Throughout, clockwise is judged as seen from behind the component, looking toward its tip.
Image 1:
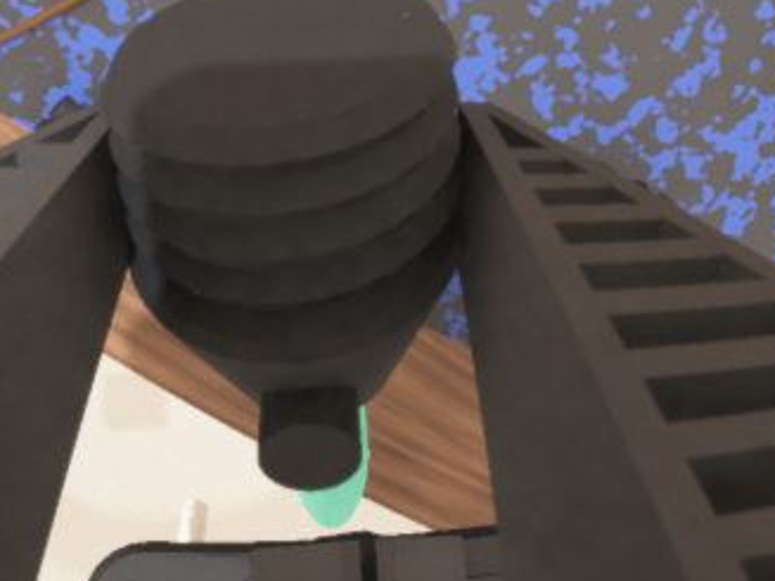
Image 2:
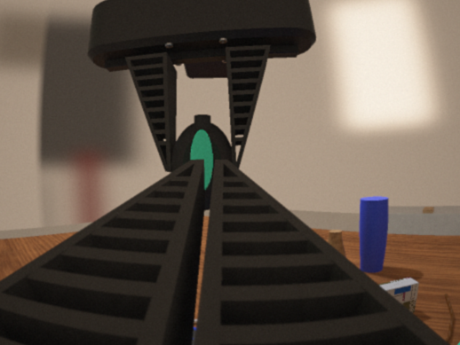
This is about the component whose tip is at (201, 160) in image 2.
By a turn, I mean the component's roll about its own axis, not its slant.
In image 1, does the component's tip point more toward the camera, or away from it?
Away
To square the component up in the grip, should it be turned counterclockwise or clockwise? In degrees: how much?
2° clockwise
